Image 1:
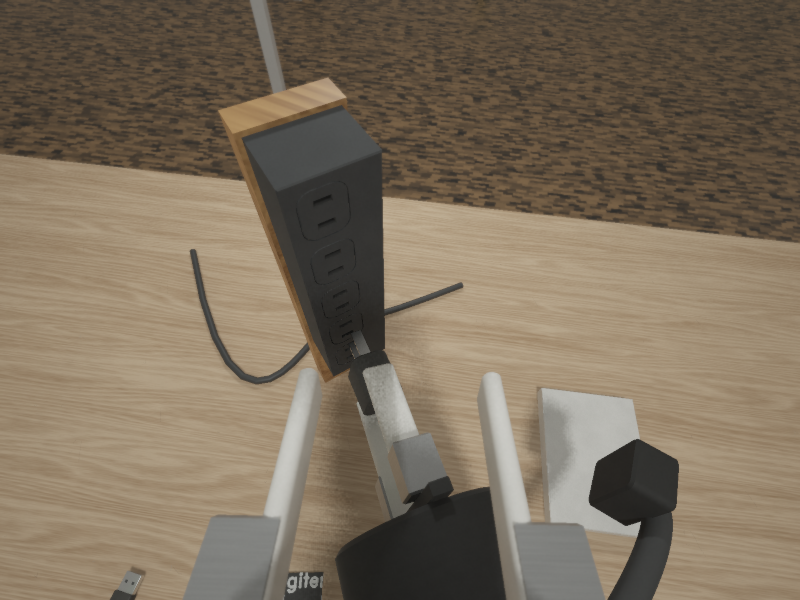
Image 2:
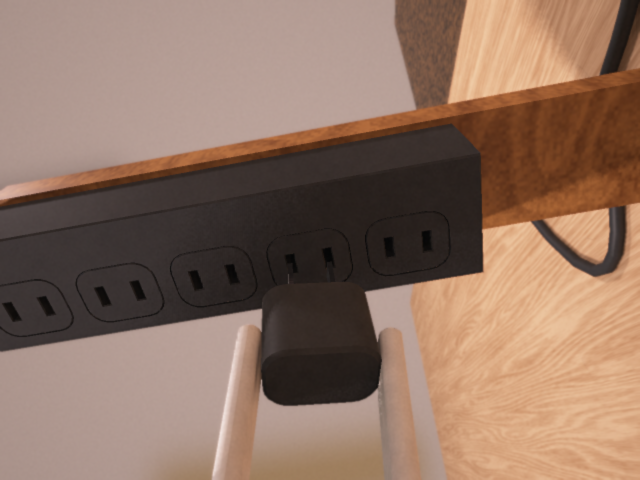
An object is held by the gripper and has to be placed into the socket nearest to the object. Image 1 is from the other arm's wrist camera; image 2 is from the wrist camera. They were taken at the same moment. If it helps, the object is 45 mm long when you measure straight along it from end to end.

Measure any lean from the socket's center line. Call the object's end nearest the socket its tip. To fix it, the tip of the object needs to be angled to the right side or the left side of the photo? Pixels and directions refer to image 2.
It needs to be angled to the right side.
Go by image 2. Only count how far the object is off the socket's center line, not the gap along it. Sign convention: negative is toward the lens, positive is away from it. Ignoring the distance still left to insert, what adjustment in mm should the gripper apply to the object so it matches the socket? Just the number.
1.2
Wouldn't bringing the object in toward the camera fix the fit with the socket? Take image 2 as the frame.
No
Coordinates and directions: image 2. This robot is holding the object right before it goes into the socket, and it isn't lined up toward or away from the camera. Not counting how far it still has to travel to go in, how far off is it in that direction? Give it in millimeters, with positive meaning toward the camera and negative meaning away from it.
+1.2 mm
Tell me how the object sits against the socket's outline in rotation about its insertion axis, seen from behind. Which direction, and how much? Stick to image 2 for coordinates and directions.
Clockwise, 11 degrees
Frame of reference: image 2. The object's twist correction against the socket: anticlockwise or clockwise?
The twist correction is anticlockwise.
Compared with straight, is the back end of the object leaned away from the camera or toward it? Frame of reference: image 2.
Away from the camera
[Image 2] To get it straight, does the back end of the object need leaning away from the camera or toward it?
Toward the camera
